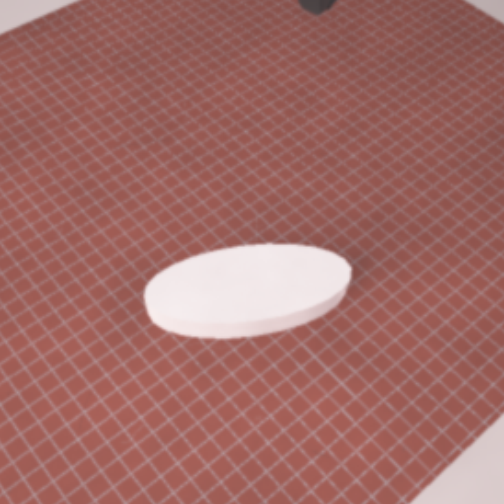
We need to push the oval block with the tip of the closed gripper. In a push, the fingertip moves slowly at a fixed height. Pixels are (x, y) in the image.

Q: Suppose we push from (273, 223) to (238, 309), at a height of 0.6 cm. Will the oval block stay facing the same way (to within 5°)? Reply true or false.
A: true
